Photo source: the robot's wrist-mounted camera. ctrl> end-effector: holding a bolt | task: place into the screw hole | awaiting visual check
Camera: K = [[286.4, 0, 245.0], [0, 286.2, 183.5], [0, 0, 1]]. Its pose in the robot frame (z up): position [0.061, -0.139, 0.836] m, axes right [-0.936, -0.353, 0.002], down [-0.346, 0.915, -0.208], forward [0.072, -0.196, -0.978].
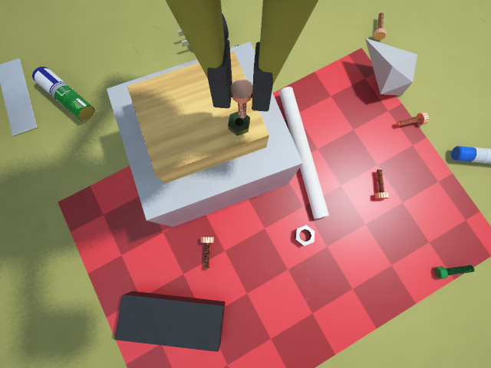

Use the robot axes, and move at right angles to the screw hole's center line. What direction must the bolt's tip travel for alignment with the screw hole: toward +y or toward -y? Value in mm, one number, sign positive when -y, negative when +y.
-4.0
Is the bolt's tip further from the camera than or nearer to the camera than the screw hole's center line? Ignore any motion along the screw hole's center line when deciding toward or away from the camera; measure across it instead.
further
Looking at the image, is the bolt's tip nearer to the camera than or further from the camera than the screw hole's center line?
further
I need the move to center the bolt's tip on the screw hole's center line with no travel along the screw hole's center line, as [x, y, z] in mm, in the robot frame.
[0.7, 4.0, 0.0]
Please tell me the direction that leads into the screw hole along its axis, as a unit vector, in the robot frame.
[0.00, 0.00, -1.00]
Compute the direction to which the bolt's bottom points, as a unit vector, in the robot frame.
[-0.02, 0.05, -1.00]
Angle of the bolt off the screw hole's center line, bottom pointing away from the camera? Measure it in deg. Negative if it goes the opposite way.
-3
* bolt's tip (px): [242, 114]
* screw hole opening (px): [239, 121]
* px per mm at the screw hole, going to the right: 1.6
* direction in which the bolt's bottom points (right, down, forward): [0.00, 0.26, 0.97]
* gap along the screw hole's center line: 1.6 mm
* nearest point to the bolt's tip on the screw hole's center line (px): [239, 120]
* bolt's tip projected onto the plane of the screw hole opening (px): [242, 115]
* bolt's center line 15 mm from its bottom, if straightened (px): [242, 102]
